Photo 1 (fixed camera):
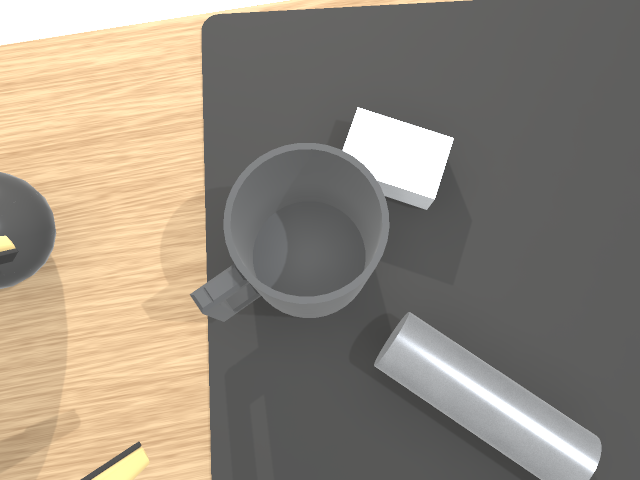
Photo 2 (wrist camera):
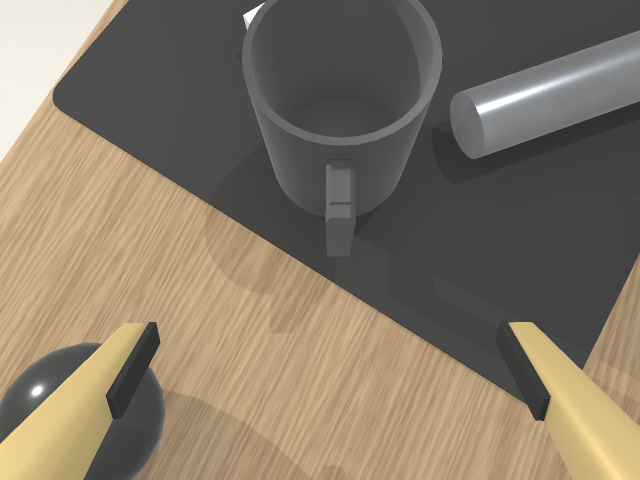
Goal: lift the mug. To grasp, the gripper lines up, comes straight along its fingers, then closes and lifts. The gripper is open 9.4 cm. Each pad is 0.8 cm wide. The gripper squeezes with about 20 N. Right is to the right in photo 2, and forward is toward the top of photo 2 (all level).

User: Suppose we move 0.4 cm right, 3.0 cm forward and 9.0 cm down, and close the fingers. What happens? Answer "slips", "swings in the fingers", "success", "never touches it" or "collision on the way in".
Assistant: never touches it

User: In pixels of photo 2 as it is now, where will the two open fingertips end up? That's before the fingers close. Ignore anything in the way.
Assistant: [240, 276] and [432, 275]

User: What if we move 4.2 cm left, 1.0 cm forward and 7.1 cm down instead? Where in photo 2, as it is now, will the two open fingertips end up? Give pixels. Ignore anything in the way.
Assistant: [128, 313] and [340, 313]

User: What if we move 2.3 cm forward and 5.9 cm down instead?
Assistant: [215, 280] and [441, 280]
